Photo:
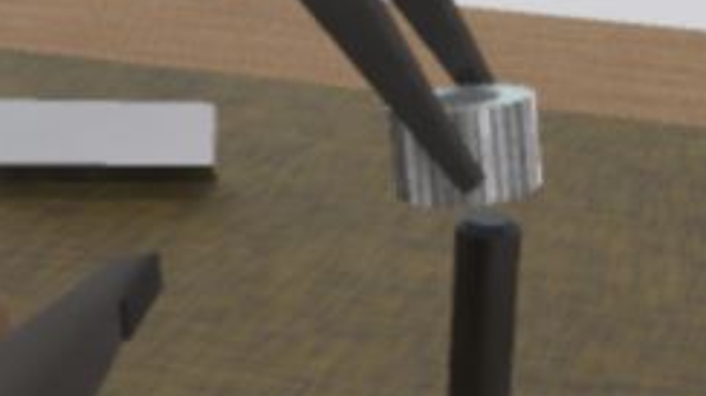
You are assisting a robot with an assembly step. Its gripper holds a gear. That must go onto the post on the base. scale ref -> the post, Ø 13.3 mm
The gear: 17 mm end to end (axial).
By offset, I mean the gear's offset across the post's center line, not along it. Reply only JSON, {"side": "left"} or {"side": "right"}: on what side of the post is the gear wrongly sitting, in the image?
{"side": "left"}
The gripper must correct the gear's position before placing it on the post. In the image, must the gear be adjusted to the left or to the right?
To the right
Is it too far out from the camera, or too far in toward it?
Too far in toward the camera, 6.4 mm.
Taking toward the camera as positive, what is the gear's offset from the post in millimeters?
6.4 mm
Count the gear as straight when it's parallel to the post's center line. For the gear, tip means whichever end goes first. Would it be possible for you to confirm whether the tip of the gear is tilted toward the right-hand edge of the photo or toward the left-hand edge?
It is tilted toward the right-hand edge.
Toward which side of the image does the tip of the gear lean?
Right
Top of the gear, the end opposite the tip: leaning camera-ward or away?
Away
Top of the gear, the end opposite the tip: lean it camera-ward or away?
Camera-ward
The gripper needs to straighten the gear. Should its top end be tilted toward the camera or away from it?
toward
